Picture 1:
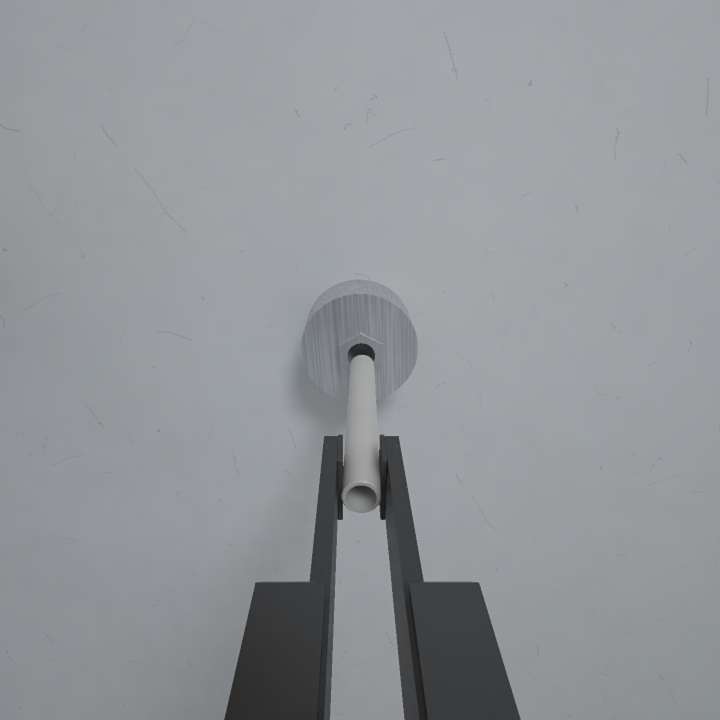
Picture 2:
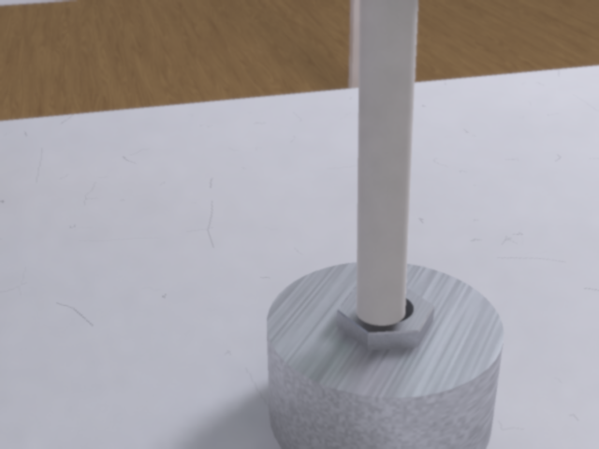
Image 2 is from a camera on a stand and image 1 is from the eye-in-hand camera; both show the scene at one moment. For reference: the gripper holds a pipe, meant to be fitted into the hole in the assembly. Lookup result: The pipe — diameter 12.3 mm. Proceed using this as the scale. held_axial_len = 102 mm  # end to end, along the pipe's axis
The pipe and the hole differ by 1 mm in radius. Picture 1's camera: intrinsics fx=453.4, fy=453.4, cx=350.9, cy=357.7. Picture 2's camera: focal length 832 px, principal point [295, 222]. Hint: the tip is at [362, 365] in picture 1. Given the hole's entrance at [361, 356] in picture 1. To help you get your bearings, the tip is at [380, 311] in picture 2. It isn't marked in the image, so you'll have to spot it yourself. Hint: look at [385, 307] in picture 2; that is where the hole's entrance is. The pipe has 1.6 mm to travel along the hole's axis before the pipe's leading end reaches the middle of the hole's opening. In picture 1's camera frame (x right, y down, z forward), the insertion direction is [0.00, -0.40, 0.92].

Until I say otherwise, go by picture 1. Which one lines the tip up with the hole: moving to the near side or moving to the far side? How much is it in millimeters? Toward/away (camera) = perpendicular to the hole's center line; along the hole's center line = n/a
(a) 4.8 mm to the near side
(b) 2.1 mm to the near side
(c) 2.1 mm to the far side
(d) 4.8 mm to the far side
a
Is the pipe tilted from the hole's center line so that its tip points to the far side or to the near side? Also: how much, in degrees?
1 degree to the far side
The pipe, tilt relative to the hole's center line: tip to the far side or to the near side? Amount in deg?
1 degree to the far side
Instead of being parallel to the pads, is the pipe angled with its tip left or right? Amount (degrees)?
1 degree right
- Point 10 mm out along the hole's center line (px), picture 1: [361, 364]
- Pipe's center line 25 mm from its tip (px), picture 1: [362, 387]
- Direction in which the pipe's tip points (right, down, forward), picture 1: [0.02, -0.38, 0.92]
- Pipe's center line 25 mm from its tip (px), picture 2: [382, 223]
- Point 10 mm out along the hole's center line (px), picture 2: [387, 274]
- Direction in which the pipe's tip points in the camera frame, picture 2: [0.02, 0.89, 0.45]
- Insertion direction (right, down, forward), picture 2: [0.01, 0.88, 0.47]
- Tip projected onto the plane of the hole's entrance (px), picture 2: [380, 317]
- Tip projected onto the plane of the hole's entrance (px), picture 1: [362, 364]
